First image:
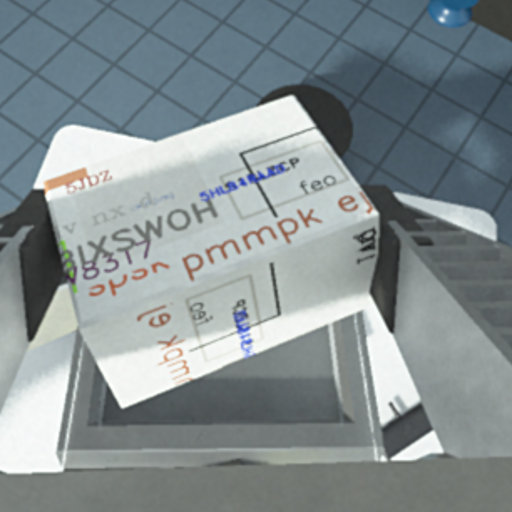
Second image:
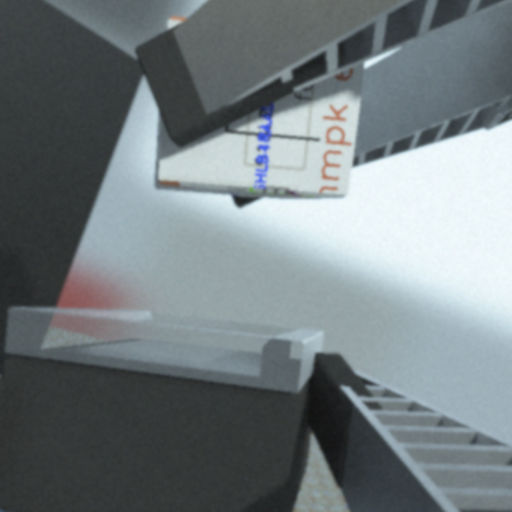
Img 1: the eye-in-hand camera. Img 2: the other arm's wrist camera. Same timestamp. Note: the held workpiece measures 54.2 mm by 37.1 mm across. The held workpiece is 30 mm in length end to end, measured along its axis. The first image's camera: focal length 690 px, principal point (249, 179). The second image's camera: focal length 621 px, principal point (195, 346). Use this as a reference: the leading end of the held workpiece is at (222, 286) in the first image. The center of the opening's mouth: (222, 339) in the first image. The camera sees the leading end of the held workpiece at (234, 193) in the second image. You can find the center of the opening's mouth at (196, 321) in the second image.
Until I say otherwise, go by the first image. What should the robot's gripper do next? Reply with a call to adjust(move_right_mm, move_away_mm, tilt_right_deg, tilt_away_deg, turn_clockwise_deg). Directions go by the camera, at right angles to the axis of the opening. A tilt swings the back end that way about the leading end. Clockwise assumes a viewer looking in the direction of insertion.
adjust(-0.1, 5.8, 8, 1, 20)
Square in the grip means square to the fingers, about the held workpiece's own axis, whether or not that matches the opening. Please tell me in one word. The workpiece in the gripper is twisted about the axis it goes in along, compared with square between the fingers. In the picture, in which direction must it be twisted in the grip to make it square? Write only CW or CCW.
CW
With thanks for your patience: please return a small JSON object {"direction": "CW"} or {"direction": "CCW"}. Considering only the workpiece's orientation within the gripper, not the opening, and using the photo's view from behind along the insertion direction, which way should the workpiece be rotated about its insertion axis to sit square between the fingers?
{"direction": "CW"}
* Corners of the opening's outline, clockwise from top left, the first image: (115, 274), (327, 273), (345, 415), (96, 417)
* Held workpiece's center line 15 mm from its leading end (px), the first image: (212, 242)
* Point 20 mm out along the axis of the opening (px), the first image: (222, 293)
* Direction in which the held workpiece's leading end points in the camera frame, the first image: [0.12, 0.69, 0.72]
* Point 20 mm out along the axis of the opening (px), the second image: (205, 238)
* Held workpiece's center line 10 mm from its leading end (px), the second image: (238, 149)
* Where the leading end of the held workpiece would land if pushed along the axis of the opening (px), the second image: (220, 324)
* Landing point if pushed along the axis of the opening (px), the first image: (222, 359)
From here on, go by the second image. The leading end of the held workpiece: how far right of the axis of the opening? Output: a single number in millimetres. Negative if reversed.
6
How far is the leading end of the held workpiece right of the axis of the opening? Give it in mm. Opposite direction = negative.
6
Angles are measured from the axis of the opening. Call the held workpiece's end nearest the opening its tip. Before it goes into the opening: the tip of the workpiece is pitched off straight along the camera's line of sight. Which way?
Away from the lens
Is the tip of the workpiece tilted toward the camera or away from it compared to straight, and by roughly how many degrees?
Away from the camera, 8.4°
